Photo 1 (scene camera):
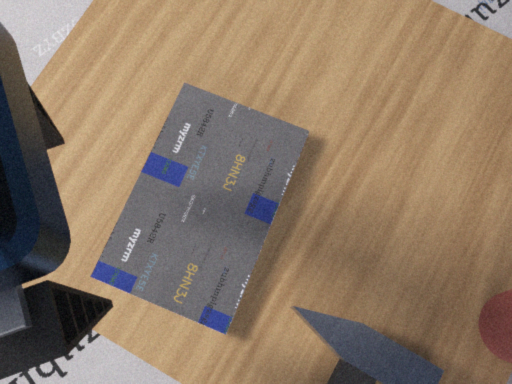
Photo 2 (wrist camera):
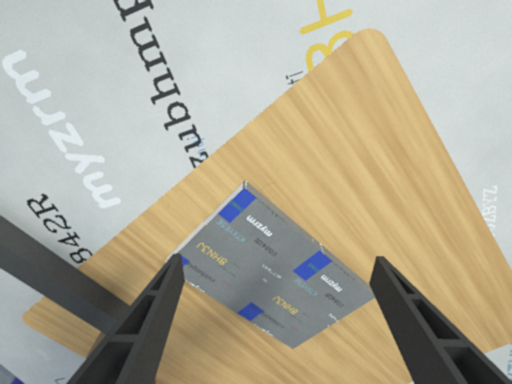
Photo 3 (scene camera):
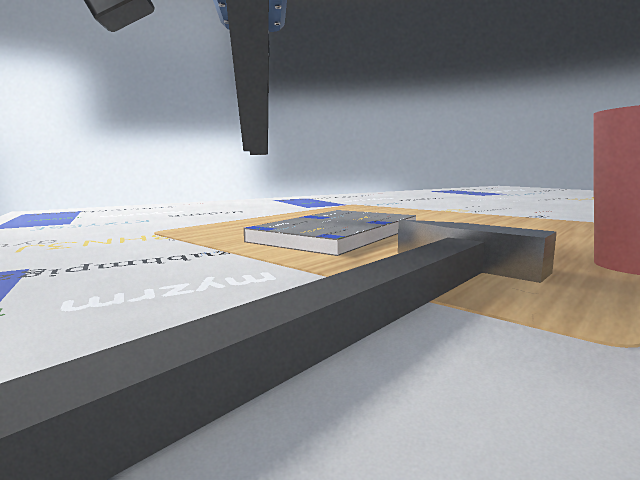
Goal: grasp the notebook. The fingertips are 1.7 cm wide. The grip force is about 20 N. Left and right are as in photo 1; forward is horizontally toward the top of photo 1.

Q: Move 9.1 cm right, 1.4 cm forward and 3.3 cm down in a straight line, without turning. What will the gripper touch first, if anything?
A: Nothing
